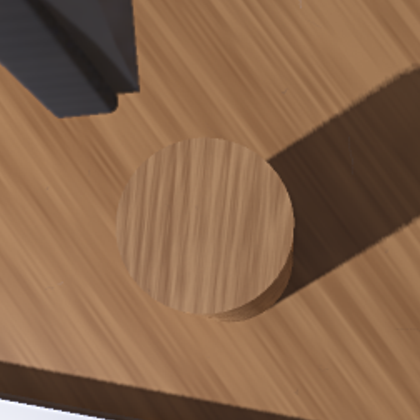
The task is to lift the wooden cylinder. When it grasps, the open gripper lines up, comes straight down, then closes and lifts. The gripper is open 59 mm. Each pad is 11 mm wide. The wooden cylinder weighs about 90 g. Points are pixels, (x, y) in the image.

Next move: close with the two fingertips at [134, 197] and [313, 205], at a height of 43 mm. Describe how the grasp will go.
It's held firmly, and lifts cleanly.
